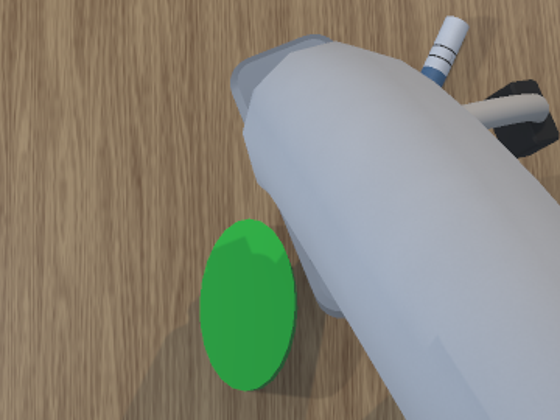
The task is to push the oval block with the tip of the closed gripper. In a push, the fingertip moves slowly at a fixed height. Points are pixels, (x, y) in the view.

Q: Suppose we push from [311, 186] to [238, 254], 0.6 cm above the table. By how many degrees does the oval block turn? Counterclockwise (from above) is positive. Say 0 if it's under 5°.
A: 20
